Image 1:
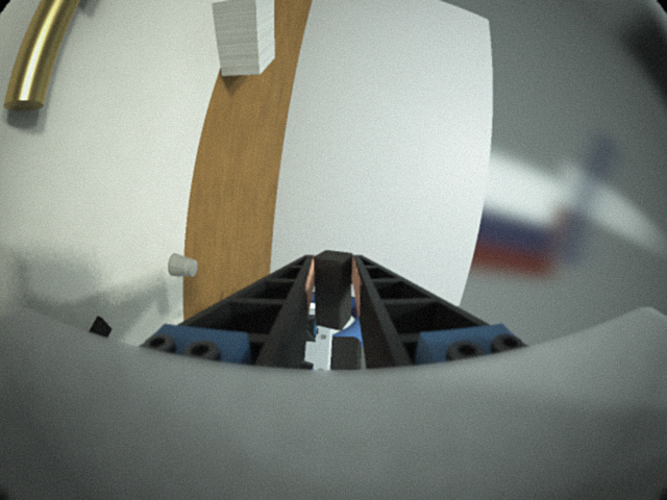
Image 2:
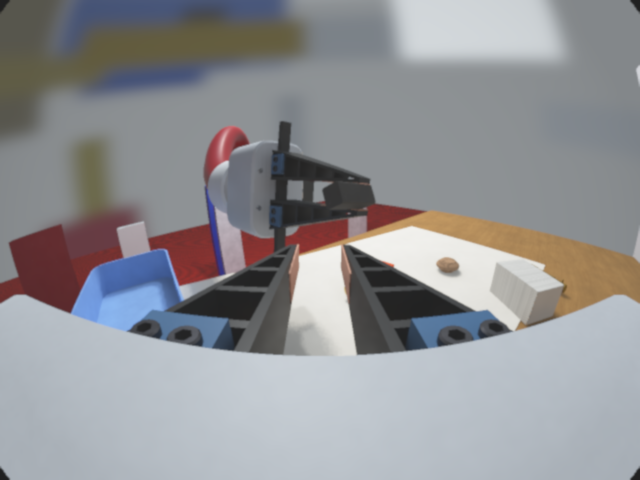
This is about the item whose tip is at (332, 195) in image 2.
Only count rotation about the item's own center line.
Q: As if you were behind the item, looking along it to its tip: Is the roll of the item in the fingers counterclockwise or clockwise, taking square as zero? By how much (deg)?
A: clockwise, 24 degrees

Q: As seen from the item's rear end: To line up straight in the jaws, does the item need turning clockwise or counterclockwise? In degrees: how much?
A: counterclockwise, 24 degrees
